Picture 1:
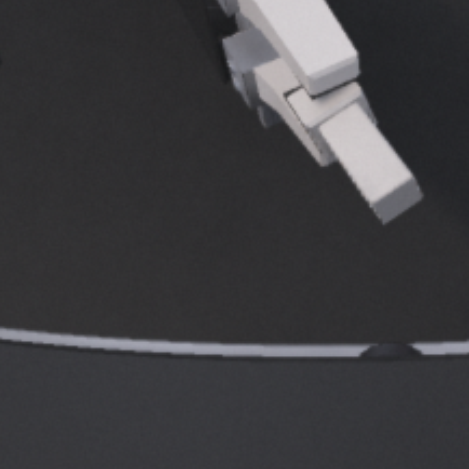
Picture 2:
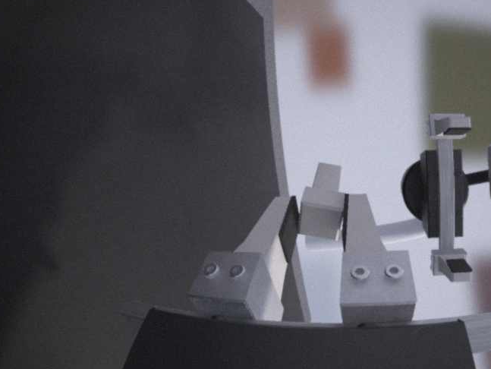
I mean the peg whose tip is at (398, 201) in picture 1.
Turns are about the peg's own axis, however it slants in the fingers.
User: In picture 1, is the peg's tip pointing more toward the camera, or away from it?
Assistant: Toward
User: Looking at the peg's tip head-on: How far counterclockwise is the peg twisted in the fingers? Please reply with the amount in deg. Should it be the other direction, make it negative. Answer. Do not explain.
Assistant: 14
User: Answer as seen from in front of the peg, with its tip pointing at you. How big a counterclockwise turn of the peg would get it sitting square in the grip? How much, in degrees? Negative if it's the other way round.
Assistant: -14
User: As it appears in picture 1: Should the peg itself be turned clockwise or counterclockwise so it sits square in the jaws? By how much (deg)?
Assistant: Clockwise, 14°
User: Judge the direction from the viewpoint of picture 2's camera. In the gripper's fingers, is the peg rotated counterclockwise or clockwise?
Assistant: Clockwise
